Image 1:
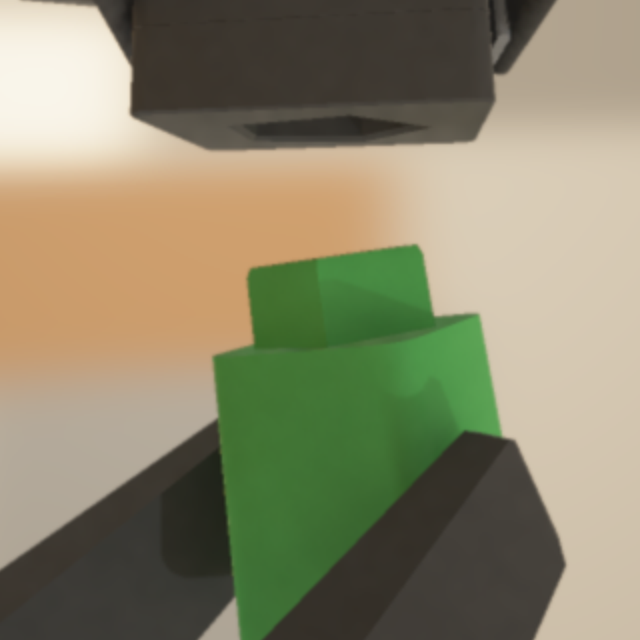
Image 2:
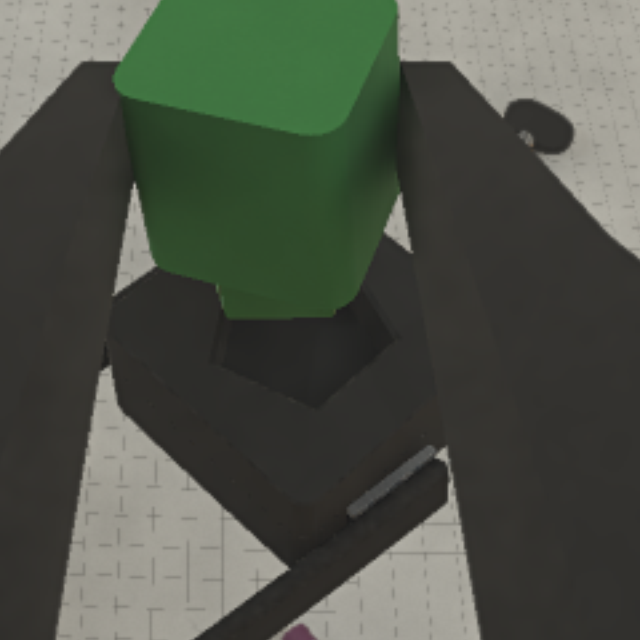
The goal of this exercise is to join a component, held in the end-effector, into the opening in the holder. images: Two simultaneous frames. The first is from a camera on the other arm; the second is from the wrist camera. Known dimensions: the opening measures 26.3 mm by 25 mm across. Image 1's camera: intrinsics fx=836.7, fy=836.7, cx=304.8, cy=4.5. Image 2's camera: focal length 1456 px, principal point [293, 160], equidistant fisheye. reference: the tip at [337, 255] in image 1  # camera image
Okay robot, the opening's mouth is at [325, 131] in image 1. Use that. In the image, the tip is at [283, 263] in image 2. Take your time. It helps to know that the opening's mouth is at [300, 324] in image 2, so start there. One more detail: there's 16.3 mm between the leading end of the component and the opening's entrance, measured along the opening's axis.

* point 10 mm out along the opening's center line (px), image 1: [327, 205]
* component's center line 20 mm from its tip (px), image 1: [361, 423]
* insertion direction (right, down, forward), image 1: [-0.02, -0.96, 0.28]
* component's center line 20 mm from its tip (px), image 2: [271, 161]
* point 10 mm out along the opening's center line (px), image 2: [302, 286]
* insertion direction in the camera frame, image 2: [-0.01, 0.62, 0.78]
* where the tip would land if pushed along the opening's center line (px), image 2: [282, 327]
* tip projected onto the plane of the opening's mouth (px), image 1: [334, 128]
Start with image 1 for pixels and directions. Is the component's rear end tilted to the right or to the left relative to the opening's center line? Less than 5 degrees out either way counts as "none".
right
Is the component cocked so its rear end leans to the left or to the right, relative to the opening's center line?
right
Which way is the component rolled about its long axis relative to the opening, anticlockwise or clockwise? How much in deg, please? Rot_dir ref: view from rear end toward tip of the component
25 degrees anticlockwise
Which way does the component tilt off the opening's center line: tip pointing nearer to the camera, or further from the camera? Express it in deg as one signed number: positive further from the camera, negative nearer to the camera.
0
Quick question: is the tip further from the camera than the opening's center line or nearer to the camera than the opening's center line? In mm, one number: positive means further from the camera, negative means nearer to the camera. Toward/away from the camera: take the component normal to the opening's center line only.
-2
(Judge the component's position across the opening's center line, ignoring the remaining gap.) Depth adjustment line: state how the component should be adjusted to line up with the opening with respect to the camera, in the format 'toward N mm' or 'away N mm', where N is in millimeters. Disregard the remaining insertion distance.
away 2 mm
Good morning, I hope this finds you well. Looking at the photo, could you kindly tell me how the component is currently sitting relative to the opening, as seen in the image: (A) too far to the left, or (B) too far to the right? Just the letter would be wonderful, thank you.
B
